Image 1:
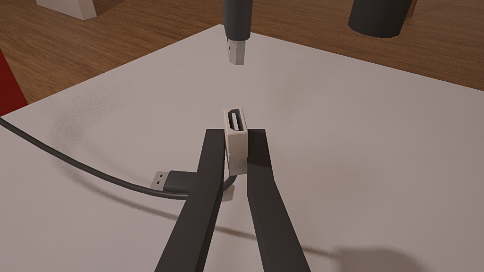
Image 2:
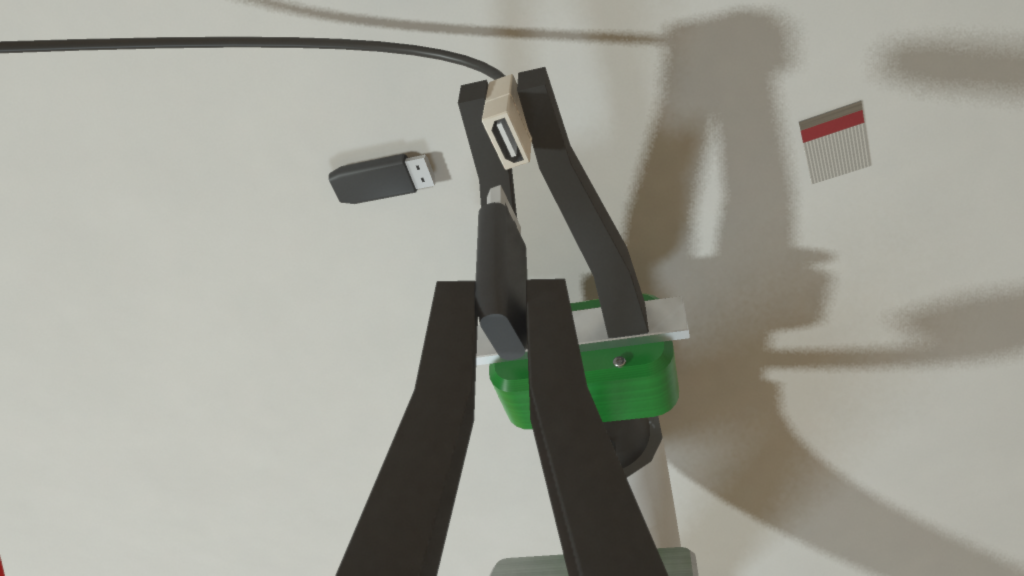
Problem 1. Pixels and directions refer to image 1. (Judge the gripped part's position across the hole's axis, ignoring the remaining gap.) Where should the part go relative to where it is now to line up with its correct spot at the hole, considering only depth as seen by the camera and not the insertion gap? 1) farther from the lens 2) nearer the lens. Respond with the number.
1
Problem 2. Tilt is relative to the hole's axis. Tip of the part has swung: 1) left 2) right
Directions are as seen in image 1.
1
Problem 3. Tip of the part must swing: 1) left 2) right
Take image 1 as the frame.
2
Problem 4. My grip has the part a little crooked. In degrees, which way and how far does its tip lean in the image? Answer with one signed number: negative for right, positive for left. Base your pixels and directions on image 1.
4°
